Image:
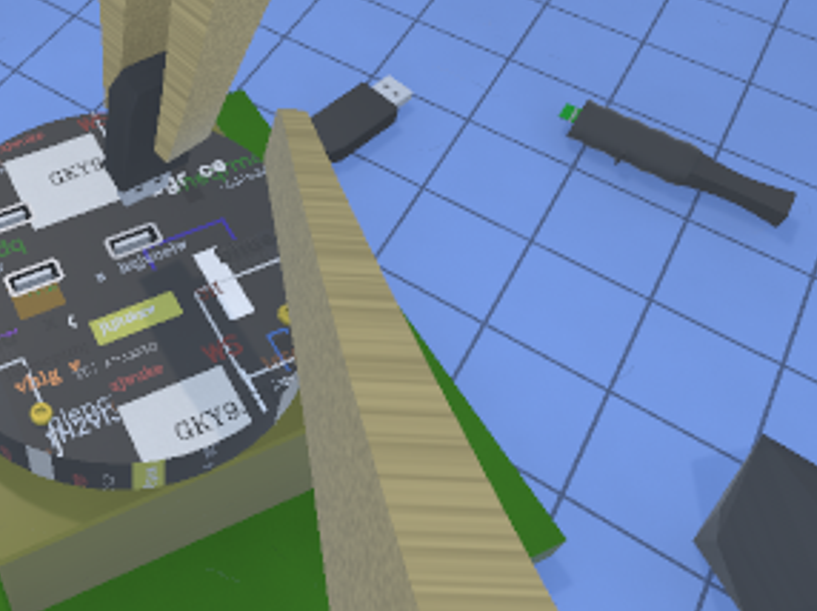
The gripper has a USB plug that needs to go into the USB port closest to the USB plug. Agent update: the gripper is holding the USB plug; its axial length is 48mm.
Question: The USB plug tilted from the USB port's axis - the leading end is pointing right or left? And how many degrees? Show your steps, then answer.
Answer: Leading end at (142, 190)
30 mm back along its center line: (151, 120)
If it were straight, that would be at (142, 107)
The difference has a component of 8.9 px right
At about 4.61 px/mm, that's 8.9 / 4.61 = 1.9 mm
Its tail end leans asin(1.9 / 30) = 4° that way, so its leading end points left
=> Left, 4°
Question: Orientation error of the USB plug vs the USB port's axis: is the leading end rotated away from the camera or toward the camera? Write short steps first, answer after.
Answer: If it were straight, the USB plug would be seen about 37° from end-on
It's seen about 31° from end-on
Its tail end leans 37 - 31 = 6° toward the camera, so its leading end points away from the camera
=> Away
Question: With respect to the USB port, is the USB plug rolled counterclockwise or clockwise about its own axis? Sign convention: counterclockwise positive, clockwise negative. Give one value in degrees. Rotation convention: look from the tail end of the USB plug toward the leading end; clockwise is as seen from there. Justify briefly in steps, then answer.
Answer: Across its leading end, its midline runs from (120, 200) to (163, 180)
Matched to the USB port, that would run from (119, 198) to (164, 182)
So it's rolled about 6° counterclockwise
=> +6
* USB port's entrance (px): (133, 240)
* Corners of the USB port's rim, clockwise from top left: (107, 241), (151, 225), (159, 239), (115, 256)
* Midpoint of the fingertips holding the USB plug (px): (154, 127)
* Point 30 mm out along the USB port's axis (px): (133, 168)
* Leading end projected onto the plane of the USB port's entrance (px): (141, 237)
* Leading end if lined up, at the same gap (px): (133, 193)
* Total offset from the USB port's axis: 2.3 mm
